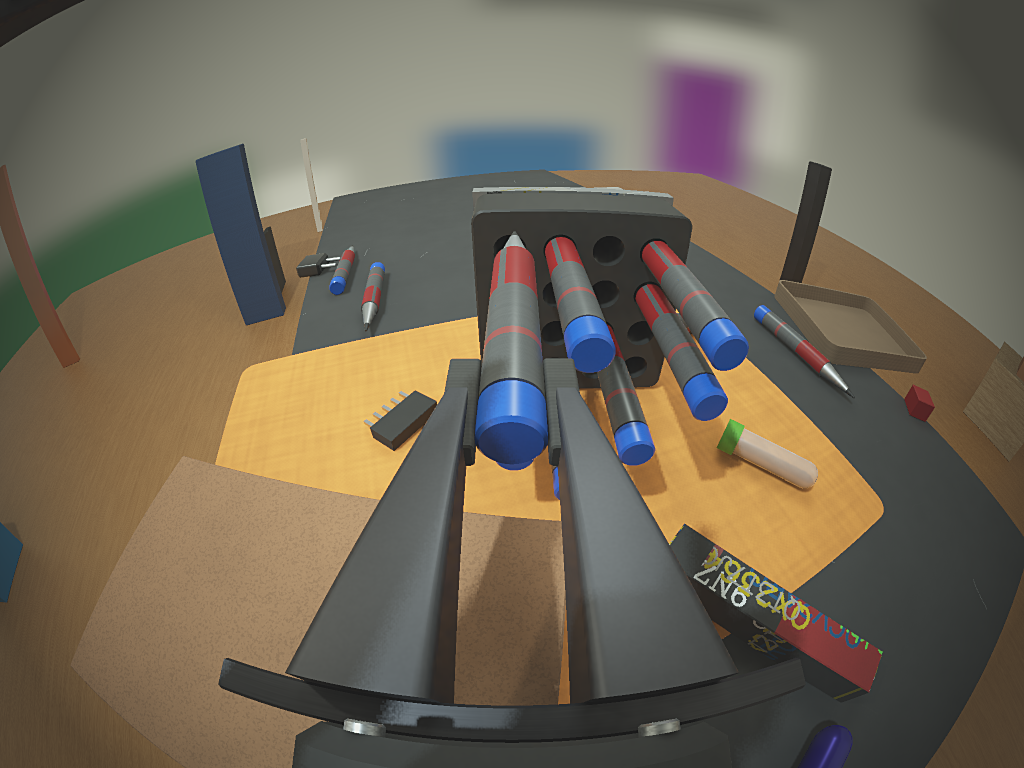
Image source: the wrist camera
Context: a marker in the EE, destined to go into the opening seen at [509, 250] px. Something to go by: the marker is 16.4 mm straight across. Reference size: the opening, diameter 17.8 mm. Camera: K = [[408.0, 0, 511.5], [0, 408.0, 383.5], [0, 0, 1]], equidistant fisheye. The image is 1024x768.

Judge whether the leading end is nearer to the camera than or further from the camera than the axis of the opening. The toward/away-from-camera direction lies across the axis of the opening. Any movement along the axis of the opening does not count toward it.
nearer

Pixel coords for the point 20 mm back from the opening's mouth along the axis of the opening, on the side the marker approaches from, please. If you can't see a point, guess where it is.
(510, 265)

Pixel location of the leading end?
(514, 232)

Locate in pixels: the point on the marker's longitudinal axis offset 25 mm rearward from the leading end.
(514, 252)

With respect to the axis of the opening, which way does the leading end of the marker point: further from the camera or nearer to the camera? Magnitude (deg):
1° nearer

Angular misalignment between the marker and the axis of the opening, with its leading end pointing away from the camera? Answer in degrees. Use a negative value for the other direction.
-1

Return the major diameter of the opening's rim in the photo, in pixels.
34

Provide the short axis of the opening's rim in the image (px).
31

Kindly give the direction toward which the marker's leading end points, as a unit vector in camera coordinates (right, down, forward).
[0.01, -0.66, 0.75]

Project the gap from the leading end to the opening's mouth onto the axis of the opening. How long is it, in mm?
12.8 mm

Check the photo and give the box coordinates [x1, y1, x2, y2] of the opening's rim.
[493, 234, 526, 265]

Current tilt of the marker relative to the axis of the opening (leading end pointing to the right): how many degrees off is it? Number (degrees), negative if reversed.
1

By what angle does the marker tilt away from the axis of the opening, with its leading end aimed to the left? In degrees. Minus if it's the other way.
-1

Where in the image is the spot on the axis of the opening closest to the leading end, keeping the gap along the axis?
(510, 259)

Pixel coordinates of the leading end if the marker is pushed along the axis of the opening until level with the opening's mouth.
(514, 224)
